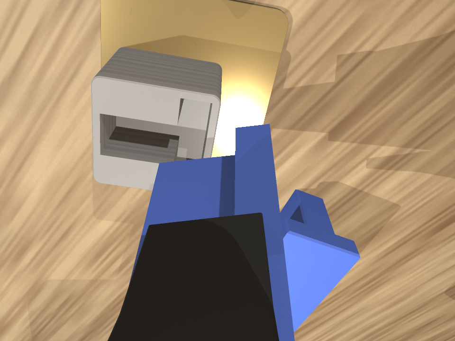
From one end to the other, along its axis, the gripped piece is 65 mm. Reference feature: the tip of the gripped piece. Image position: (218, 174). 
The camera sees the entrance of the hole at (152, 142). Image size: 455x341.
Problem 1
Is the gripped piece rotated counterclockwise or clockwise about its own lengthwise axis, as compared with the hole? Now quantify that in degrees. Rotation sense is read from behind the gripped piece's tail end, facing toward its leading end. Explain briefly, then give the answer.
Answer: Across its leading end, its midline runs from (168, 179) to (271, 168)
Matched to the hole, that would run from (167, 166) to (269, 181)
So it's rolled about 19° counterclockwise
Answer: Counterclockwise, 19°
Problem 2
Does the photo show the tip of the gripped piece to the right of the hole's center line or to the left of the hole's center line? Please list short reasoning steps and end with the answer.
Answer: Leading end at (218, 174), hole at (152, 142)
Gap along the axis ≈ 11.3 mm
Pushed straight in, it lands at (219, 155)
Its miss has a component of 67.8 px right
Scale that way ≈ 3.06 px/mm
Offset = 67.8 / 3.06 = 22.2 mm
Answer: Right
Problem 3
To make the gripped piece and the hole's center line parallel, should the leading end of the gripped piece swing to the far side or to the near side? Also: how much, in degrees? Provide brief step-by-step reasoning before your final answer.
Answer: If it were straight, the gripped piece would be seen about 34° from end-on
It's seen about 41° from end-on
Its tail end leans 41 - 34 = 7° to the far side, so its leading end points to the near side
Answer: Far side, 7°
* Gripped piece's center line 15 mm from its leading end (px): (216, 209)
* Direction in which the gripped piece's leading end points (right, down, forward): [0.03, -0.65, 0.76]
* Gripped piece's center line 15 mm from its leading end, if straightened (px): (217, 204)
